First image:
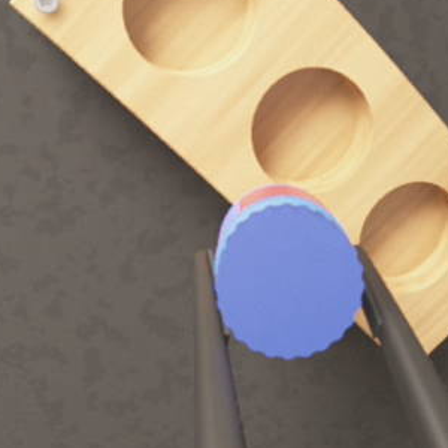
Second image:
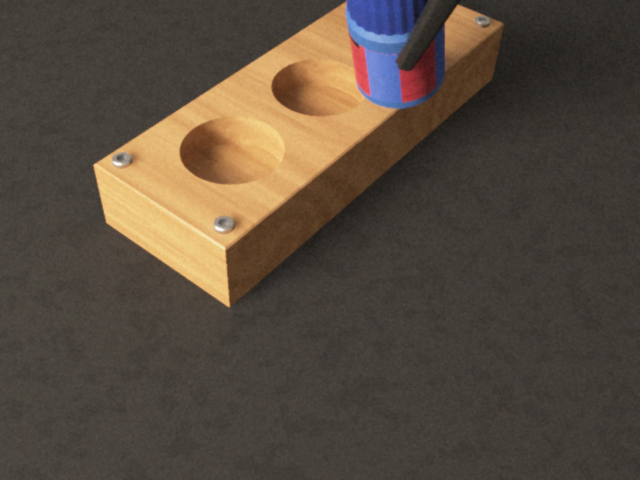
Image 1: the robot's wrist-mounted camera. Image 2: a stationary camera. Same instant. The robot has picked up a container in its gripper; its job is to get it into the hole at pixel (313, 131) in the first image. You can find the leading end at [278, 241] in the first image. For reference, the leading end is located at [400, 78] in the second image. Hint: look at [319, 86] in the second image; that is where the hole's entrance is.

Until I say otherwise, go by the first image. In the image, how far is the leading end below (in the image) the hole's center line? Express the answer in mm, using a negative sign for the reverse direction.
+22.6
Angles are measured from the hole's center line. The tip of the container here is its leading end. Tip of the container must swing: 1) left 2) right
1
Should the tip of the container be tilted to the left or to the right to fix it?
The tip should be tilted to the left.
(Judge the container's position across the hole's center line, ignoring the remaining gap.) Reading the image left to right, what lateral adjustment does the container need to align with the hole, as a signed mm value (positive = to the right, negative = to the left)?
+9.0 mm
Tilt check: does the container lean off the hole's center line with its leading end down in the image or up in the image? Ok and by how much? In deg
Down, 10.6°
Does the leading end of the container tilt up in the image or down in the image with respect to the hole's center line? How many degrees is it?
Down, 10.6°
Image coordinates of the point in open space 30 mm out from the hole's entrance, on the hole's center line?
[361, 166]
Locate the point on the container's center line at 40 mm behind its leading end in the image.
[289, 284]
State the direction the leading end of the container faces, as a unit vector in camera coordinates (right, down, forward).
[0.20, -0.14, 0.97]
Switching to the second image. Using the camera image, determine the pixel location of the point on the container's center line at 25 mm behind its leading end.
[395, 14]
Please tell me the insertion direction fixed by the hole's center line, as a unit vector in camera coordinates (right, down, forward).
[-0.02, 0.69, 0.73]
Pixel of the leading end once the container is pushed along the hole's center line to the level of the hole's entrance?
[397, 103]
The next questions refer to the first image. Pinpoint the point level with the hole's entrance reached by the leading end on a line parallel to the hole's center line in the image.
[268, 227]
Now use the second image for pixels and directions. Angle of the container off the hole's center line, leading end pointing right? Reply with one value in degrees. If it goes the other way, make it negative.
+8.7
